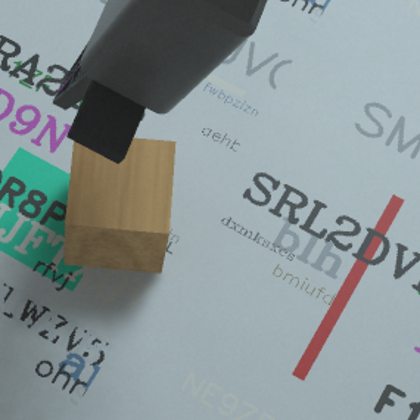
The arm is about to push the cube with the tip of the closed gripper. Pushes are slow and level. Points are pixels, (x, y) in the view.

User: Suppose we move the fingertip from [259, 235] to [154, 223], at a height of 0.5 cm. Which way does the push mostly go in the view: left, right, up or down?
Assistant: left

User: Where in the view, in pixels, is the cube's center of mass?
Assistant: [118, 204]

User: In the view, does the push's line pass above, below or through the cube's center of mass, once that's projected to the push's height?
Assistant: Through it

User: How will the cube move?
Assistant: It slides along with almost no turn.
